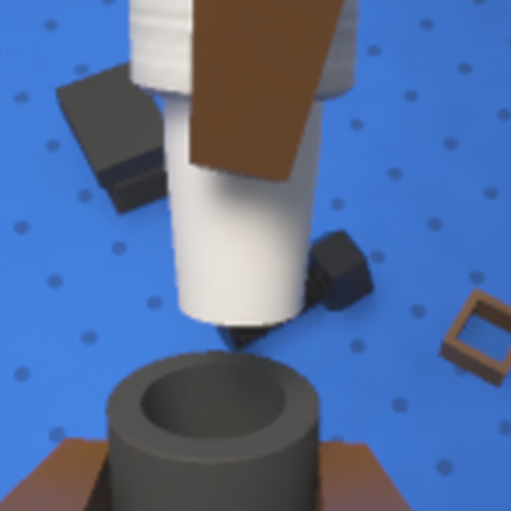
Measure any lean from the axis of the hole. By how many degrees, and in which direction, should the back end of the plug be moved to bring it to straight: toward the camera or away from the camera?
8°, toward the camera

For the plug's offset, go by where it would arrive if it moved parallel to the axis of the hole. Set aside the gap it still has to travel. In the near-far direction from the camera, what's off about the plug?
It's too near the camera.

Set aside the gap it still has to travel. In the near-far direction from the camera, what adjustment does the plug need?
Move it farther from the camera.

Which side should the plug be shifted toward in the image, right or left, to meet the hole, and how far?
Left, 3.4 mm

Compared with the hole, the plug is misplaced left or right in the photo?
Right

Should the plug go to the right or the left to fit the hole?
It should go to the left.
